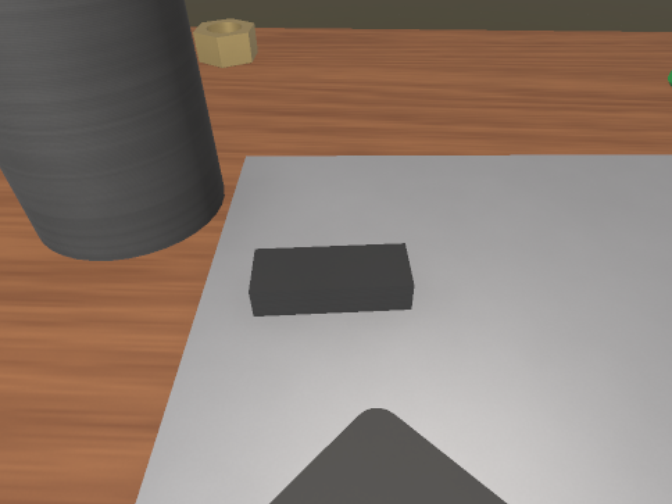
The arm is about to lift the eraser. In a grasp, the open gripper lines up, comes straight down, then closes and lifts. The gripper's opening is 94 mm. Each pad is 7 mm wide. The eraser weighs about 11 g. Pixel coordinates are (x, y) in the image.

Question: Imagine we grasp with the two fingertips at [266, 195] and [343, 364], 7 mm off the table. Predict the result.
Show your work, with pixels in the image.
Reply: Way in: clear.
The fingers overlap it by 5 mm from their tips.
Width at the pads: 25 mm
Once gripped, the pads press on it about 20° from head-on.
Weight: about 11 g
Center of mass: [331, 278], 10 mm horizontally from the middle of where it's gripped
The pads can hold that.
Answer: It's held firmly, and lifts cleanly.
